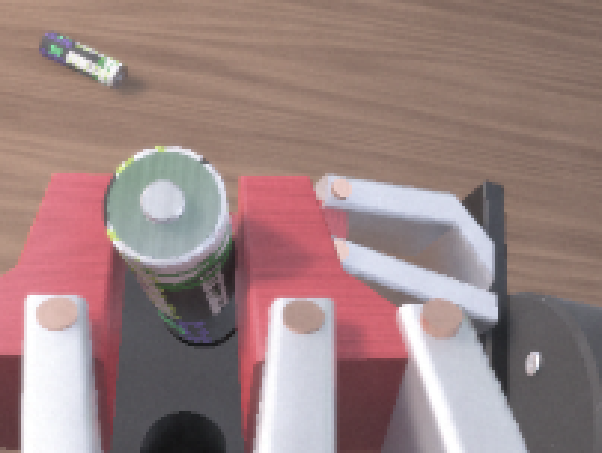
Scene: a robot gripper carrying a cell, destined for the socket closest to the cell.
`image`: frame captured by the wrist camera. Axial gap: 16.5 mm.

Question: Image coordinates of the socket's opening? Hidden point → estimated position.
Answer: [203, 308]

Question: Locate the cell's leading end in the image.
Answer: [202, 301]

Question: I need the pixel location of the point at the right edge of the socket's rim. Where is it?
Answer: [245, 307]

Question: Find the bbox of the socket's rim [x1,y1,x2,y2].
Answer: [162, 270, 245, 347]

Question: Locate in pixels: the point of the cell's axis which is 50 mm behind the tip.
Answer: [163, 203]

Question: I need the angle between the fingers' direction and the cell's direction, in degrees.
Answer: 57.4°

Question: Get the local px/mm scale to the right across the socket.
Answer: 5.3

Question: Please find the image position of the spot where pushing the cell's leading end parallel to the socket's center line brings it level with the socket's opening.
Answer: [203, 332]

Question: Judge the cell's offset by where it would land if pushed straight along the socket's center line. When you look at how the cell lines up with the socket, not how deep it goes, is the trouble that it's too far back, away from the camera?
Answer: No

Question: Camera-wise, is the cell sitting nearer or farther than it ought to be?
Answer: nearer

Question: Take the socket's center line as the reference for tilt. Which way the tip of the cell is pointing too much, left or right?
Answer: It points too much to the right.

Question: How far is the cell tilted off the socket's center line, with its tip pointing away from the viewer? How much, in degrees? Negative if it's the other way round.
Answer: 8.0

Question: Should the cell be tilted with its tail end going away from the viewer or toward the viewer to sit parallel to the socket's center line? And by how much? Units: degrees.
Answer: away, 8.0°
